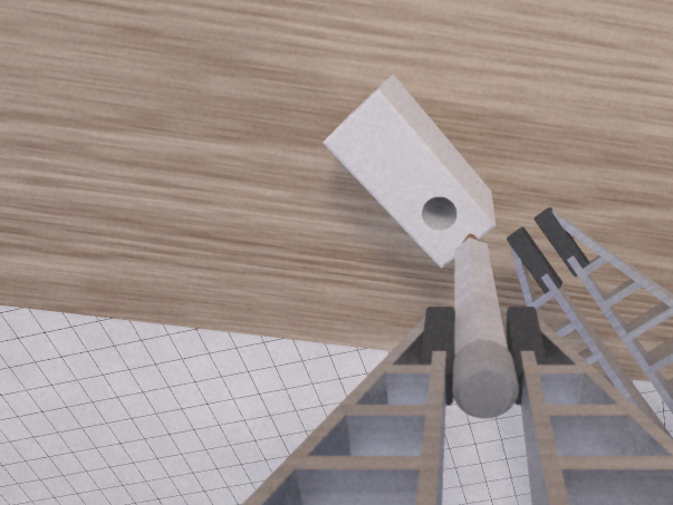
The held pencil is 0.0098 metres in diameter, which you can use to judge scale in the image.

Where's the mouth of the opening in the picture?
(439, 213)

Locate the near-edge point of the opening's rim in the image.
(439, 196)

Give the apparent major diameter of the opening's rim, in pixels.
35

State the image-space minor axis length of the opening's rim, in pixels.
33

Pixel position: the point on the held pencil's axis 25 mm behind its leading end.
(472, 257)

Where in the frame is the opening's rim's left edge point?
(421, 212)

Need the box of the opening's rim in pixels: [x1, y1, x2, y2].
[421, 196, 457, 230]

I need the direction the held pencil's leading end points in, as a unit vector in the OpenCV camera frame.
[-0.02, -0.37, 0.93]

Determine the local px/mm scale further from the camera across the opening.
3.2

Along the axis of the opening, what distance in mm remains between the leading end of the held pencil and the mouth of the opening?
2.9 mm

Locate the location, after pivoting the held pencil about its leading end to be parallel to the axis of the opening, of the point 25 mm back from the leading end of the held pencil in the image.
(471, 268)

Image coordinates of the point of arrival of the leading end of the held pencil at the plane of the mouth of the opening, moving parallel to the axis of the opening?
(470, 230)

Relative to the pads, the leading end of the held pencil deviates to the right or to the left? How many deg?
1° left

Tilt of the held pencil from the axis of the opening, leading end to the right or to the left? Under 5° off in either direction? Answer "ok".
ok

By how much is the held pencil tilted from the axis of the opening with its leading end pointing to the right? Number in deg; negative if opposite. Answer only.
-1

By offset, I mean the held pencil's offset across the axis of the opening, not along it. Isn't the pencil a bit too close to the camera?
No

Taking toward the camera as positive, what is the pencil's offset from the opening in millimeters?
-4.7 mm

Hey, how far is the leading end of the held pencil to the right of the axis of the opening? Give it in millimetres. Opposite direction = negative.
9.6

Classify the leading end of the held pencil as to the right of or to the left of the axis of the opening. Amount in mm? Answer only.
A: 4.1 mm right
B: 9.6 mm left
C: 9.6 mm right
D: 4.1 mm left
C

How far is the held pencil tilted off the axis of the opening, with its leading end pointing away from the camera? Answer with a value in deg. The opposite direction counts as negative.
7

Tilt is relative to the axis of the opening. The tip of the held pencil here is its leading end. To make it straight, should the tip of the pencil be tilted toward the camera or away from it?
The tip should be tilted 7° toward the camera.
